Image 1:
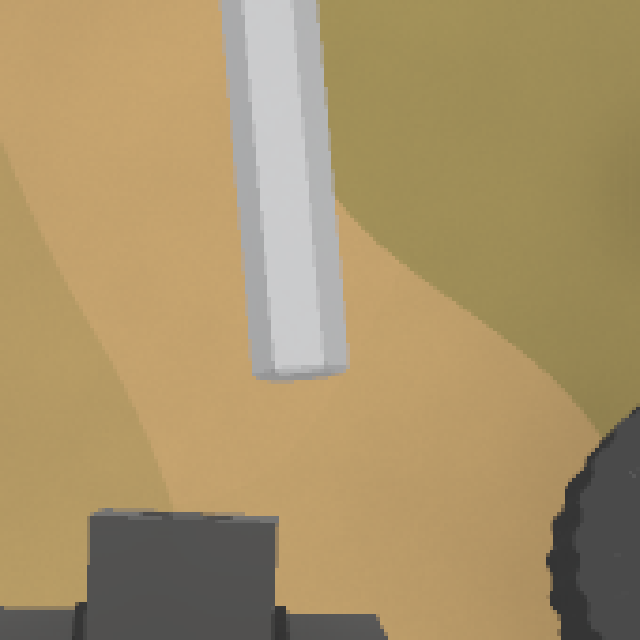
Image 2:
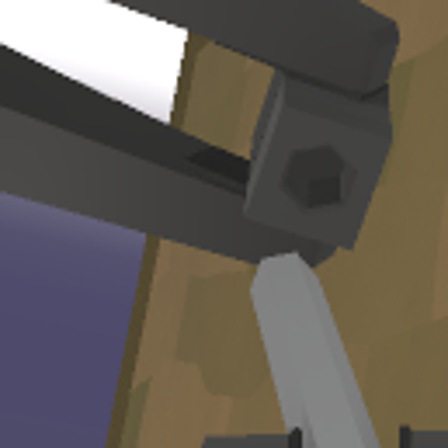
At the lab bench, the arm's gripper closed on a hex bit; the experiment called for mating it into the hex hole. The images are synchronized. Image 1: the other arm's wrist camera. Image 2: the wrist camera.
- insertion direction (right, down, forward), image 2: [-0.03, -0.45, 0.89]
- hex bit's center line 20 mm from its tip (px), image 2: [304, 347]
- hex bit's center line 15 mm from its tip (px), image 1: [284, 178]
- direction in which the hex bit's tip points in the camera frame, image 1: [0.09, 1.00, -0.04]
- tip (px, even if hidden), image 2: [283, 282]
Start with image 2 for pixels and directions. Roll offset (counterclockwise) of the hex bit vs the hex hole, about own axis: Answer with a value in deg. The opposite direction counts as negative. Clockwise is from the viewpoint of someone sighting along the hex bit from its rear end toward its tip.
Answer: -3
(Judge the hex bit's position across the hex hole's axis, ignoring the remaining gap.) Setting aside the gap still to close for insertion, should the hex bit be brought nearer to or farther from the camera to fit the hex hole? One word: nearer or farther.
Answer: nearer
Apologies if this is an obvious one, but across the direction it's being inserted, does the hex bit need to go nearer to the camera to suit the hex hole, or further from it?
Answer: nearer
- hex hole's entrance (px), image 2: [318, 179]
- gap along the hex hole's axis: 0.0108 m
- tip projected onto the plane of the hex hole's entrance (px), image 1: [295, 520]
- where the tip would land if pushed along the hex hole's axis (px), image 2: [285, 242]
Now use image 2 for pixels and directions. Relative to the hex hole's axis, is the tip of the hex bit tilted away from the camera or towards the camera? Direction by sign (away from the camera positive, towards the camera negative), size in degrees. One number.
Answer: 6
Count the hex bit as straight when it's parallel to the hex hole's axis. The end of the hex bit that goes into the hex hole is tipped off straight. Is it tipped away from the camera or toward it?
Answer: away
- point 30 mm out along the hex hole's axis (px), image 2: [317, 293]
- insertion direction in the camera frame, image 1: [-0.04, 1.00, 0.05]
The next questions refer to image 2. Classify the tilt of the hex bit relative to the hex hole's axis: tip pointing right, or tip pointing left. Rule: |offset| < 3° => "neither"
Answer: left
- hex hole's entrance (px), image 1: [187, 515]
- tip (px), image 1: [301, 376]
